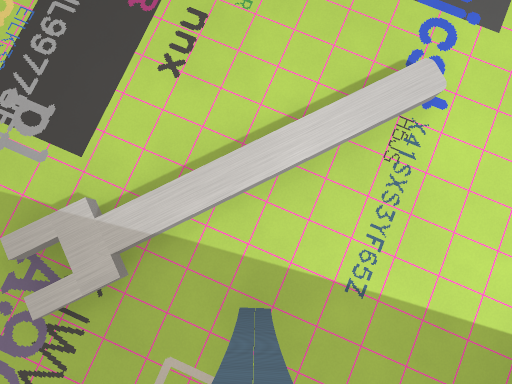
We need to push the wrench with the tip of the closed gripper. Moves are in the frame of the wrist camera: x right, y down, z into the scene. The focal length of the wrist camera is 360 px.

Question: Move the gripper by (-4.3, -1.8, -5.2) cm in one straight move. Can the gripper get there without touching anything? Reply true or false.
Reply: true
